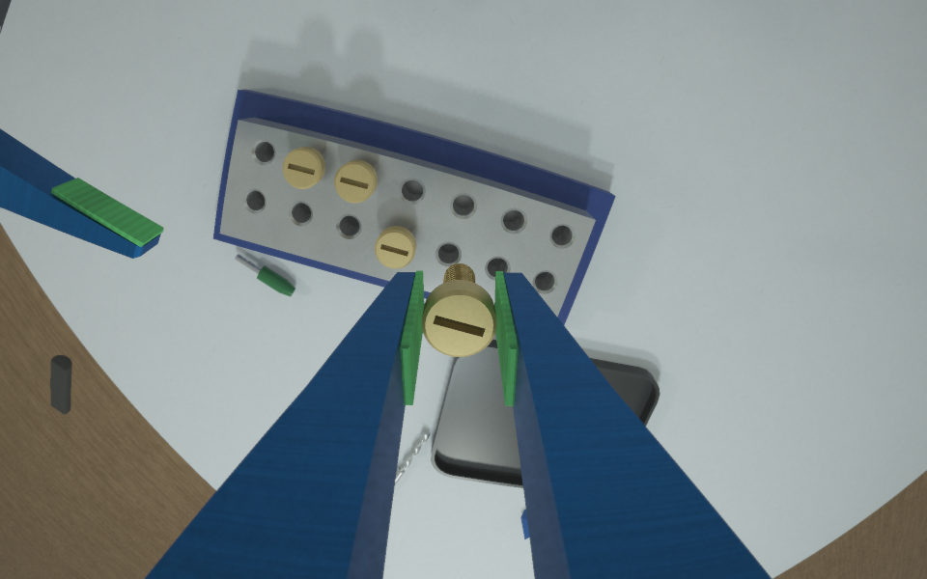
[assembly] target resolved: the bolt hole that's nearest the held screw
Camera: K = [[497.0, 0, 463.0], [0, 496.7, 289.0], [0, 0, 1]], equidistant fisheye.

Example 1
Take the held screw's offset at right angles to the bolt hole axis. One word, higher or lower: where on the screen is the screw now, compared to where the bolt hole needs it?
lower
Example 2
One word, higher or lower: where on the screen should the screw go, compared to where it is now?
higher
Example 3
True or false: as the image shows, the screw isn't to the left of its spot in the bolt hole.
False
